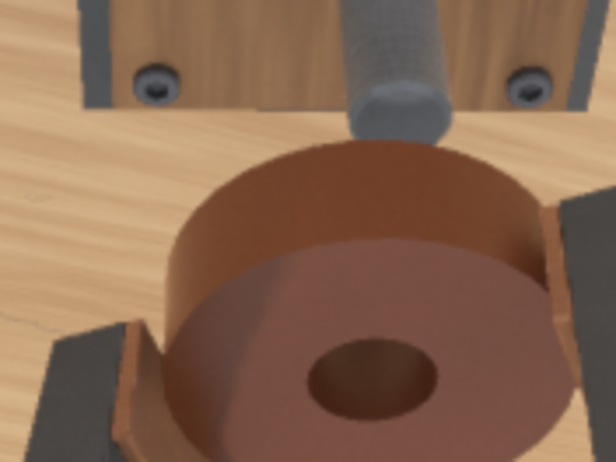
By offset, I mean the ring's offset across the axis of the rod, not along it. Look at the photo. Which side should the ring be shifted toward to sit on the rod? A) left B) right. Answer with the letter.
B
